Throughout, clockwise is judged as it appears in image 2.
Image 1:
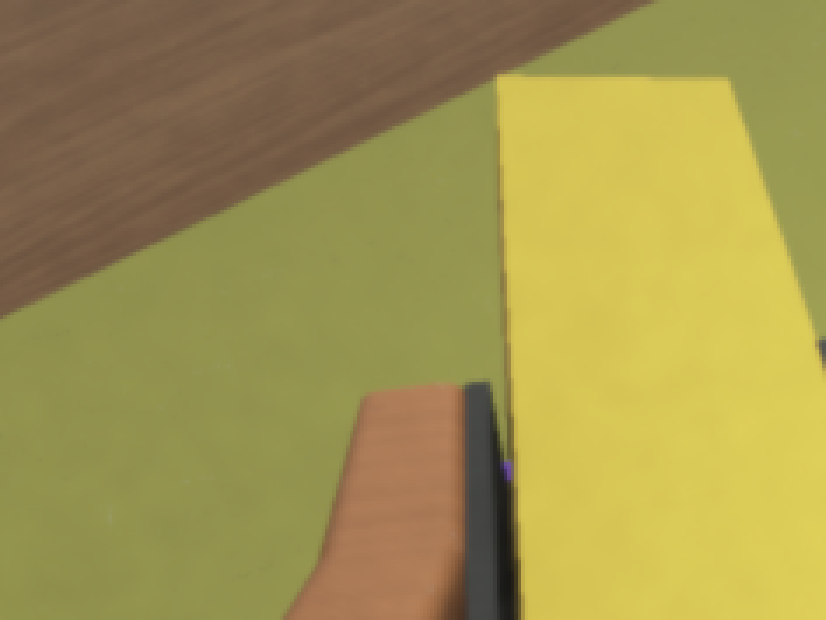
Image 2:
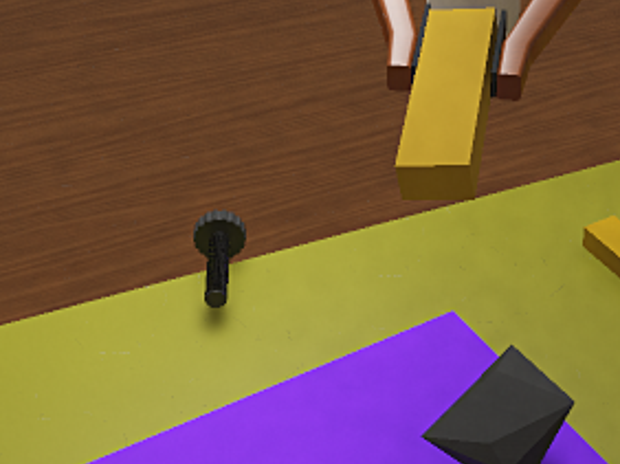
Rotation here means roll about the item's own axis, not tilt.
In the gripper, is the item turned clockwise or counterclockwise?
Counterclockwise
